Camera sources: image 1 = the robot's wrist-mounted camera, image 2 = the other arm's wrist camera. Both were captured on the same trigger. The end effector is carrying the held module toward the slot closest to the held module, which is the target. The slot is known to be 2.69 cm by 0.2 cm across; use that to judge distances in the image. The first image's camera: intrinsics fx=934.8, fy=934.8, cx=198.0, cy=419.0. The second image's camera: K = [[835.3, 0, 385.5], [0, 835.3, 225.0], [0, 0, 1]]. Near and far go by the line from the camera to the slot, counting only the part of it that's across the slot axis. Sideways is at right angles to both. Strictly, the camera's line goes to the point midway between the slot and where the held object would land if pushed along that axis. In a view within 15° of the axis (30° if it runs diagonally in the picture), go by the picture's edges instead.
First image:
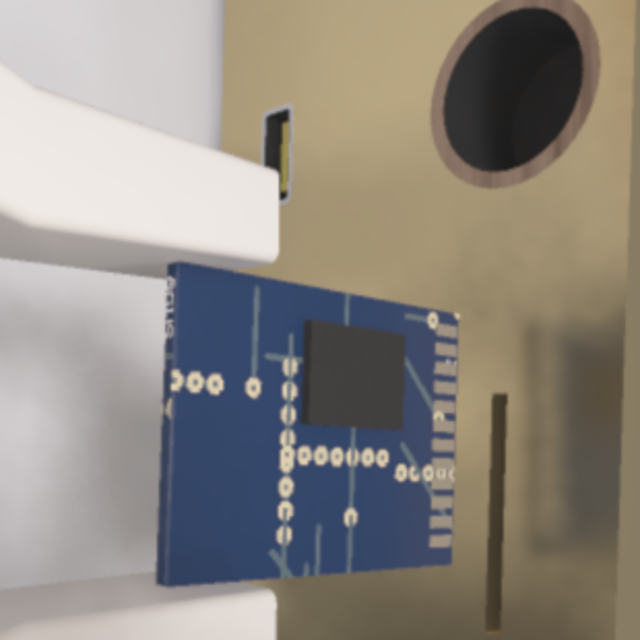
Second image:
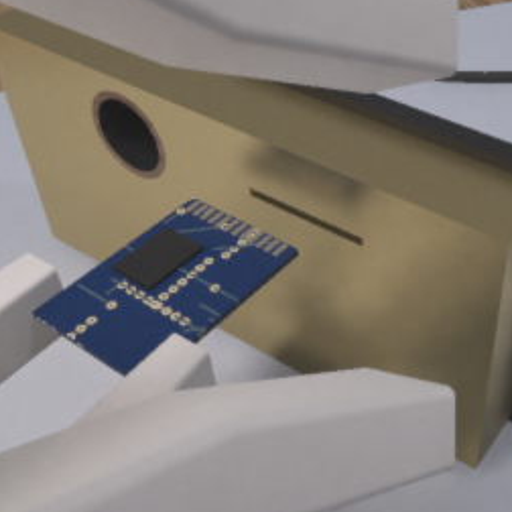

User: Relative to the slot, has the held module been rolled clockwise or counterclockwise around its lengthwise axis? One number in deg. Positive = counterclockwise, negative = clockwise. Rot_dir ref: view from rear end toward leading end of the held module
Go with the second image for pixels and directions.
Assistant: 2
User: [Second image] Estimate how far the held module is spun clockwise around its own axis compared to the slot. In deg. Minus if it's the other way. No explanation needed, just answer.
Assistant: -2
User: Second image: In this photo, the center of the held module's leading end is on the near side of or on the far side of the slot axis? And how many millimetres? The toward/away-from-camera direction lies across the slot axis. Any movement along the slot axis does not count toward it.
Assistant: 5.8 mm to the far side
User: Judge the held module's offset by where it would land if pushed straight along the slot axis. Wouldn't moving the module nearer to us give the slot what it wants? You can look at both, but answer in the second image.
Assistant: Yes
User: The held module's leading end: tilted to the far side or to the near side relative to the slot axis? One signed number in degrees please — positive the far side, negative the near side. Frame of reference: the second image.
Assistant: -1
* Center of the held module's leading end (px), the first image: (450, 438)
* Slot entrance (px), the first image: (496, 514)
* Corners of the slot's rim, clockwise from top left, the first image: (492, 392), (507, 392), (500, 636), (484, 632)
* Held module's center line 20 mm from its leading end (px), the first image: (318, 431)
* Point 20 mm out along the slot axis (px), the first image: (375, 524)
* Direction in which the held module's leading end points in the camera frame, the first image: [0.78, 0.05, 0.62]
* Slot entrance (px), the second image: (304, 216)
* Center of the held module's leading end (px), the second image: (244, 224)
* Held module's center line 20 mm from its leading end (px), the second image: (166, 286)
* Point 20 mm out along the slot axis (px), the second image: (234, 278)
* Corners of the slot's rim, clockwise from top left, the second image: (249, 187), (363, 238), (363, 246), (250, 195)
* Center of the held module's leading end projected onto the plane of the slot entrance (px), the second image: (270, 203)
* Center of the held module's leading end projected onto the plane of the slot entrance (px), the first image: (492, 438)
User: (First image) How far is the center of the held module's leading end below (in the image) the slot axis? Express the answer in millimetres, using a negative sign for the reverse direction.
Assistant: -8.4
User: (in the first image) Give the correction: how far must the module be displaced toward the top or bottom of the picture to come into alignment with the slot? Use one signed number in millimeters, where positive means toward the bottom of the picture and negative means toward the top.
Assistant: +8.4 mm
